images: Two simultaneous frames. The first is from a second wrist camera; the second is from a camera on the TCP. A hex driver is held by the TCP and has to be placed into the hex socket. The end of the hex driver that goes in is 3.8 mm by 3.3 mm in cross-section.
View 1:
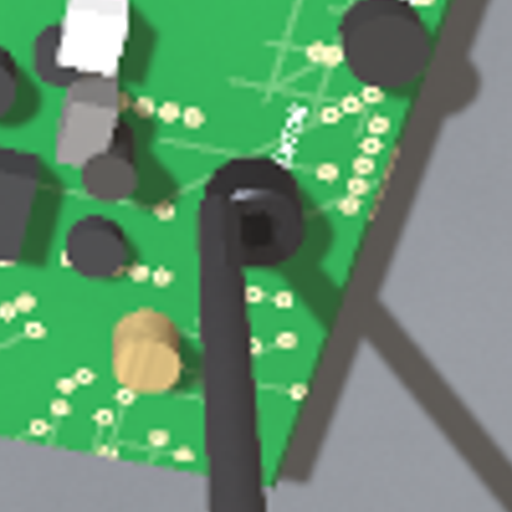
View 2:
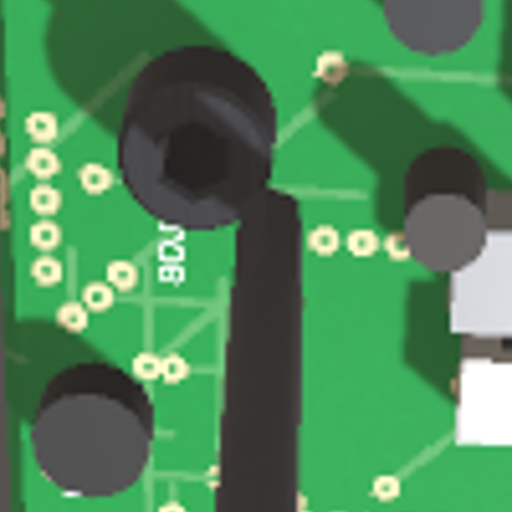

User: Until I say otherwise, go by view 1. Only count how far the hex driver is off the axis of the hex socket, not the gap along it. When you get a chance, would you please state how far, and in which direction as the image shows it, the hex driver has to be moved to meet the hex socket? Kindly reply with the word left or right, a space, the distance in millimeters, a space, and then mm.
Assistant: right 3.1 mm

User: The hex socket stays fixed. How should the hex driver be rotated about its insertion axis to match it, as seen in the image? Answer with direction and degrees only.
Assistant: clockwise 7 degrees

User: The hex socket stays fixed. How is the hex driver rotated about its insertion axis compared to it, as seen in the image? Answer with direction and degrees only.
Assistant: counterclockwise 7 degrees

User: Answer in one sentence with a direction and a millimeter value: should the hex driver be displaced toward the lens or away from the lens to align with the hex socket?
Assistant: It should be displaced 3.7 mm away from the lens.

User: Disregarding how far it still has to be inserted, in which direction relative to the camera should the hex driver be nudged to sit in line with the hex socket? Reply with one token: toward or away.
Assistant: away
